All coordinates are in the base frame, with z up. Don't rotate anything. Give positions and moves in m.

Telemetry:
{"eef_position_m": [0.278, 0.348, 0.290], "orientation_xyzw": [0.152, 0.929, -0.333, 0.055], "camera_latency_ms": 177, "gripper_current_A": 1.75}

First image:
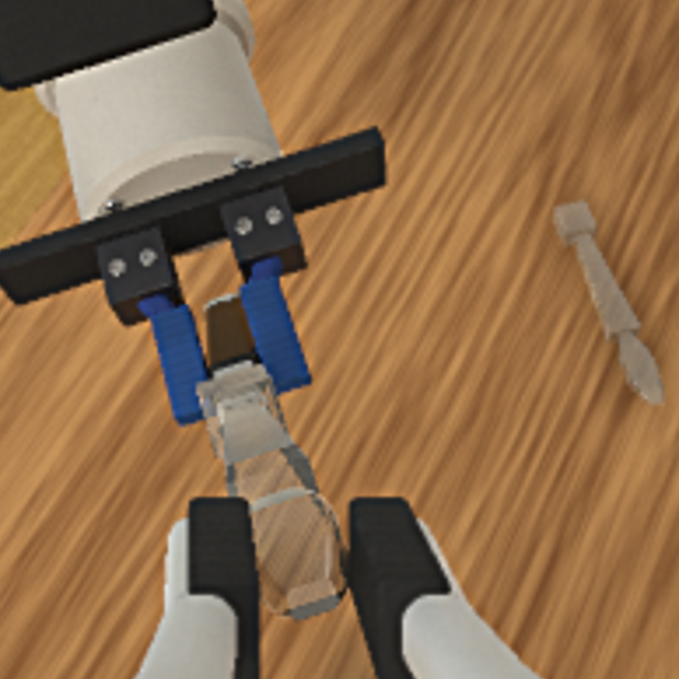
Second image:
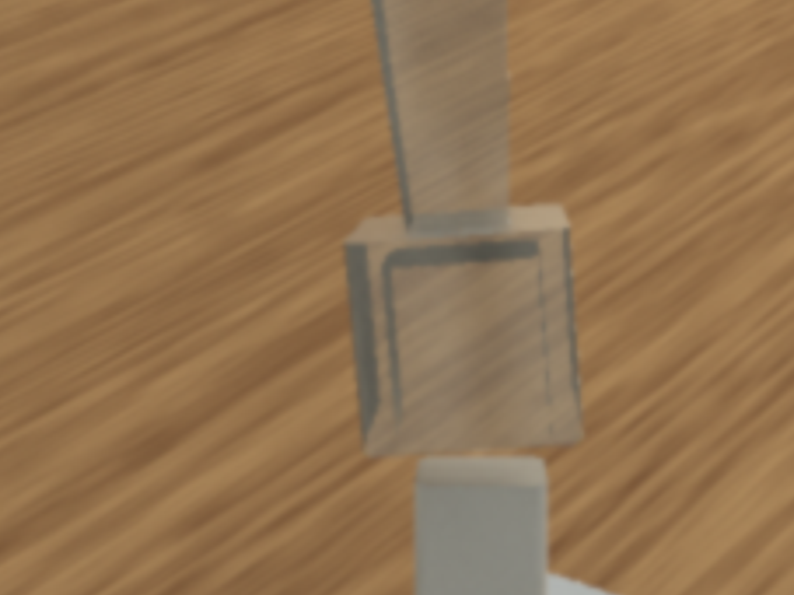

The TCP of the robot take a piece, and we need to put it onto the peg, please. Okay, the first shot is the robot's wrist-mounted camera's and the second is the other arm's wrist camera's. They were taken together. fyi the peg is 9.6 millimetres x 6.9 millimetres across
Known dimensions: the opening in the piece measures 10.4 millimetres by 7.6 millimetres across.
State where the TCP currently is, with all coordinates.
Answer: [0.278, 0.348, 0.290]
